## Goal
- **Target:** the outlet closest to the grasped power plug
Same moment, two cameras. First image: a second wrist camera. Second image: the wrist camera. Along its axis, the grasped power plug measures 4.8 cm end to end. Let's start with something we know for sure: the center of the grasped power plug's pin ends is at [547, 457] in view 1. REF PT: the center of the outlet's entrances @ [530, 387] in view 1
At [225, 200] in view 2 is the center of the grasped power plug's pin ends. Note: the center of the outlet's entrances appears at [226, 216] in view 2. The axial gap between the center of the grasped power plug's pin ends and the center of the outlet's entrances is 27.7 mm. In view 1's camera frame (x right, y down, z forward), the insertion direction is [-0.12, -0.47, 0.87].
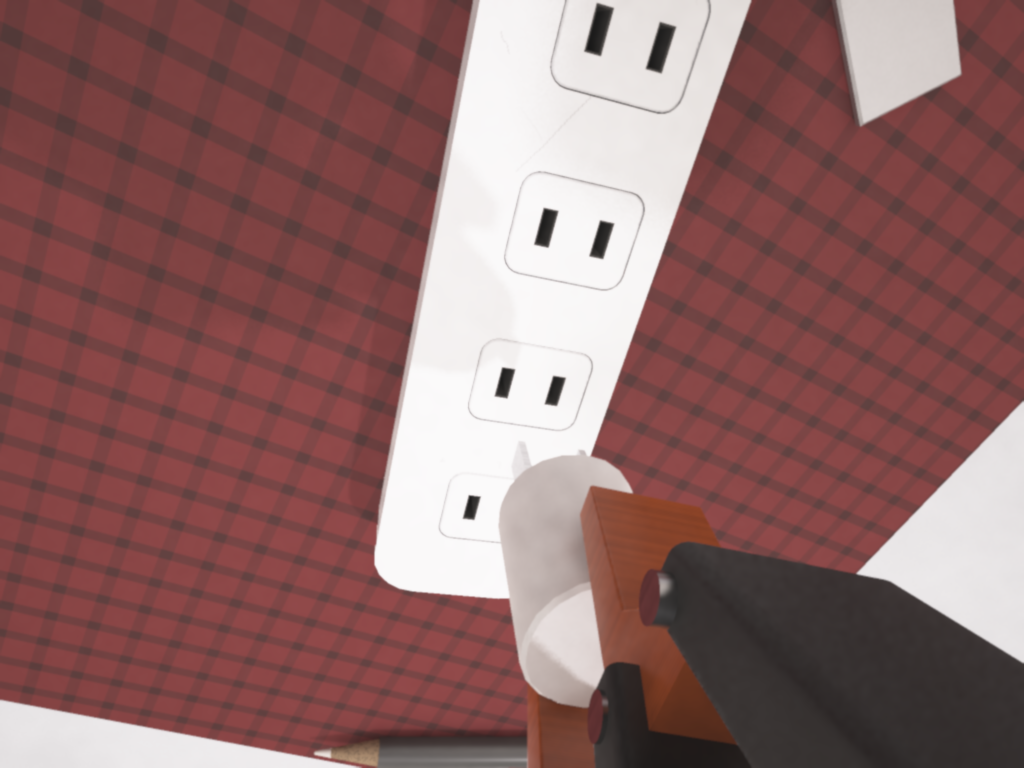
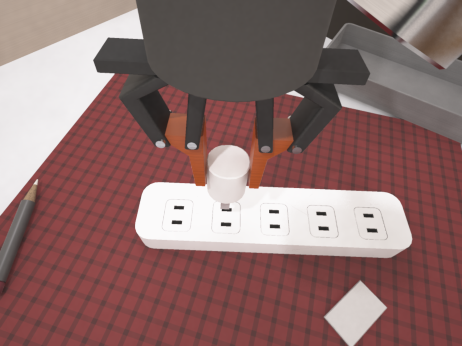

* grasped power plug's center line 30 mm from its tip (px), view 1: [579, 558]
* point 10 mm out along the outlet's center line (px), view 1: [536, 407]
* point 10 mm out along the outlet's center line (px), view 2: [226, 211]
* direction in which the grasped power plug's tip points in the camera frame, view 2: [-0.06, 0.55, 0.83]
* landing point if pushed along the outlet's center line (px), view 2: [224, 216]
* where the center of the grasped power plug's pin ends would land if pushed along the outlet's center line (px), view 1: [528, 392]
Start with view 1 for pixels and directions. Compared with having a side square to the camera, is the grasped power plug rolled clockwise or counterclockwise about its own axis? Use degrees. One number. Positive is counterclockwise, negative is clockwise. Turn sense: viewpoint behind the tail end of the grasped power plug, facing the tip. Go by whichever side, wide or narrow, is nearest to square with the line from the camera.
-30
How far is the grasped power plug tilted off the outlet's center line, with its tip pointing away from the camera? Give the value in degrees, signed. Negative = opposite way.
1
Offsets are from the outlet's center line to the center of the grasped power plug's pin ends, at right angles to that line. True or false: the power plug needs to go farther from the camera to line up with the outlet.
False
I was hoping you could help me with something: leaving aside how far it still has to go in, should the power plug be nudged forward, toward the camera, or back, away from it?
forward
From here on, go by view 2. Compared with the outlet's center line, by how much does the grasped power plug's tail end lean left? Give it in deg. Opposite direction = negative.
-1
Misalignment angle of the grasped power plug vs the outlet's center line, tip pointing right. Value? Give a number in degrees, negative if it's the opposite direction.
-1
